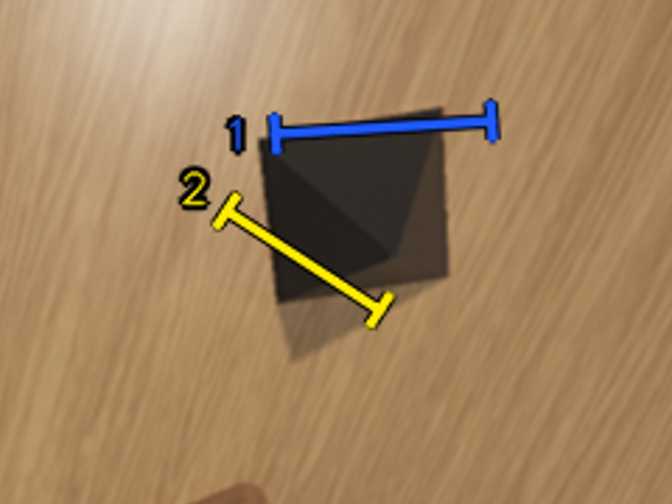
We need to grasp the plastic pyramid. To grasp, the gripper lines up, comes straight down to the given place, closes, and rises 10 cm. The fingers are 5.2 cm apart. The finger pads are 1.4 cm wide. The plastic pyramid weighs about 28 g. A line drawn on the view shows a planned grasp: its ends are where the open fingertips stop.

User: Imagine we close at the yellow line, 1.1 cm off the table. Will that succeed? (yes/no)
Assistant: no
